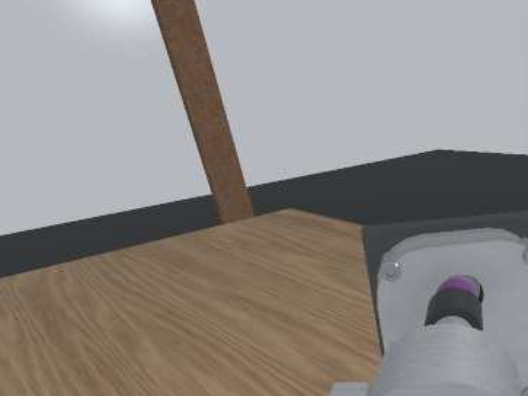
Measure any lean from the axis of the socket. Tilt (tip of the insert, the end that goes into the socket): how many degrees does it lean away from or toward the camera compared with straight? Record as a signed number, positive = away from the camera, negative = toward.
-2°
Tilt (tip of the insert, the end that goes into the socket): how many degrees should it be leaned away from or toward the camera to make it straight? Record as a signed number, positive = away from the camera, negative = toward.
2°
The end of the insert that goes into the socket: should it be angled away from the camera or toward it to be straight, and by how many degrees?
Away from the camera, 2°
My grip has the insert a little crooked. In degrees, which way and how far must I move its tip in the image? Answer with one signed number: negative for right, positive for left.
11°
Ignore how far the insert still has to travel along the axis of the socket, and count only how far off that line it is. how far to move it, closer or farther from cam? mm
farther, 1.4 mm
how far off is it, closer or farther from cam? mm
closer, 1.4 mm
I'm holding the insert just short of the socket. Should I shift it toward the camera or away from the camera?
I should shift it away from the camera.
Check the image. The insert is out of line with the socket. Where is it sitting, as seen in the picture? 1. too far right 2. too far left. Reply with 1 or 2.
2
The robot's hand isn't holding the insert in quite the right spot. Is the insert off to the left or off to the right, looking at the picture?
It's off to the left.
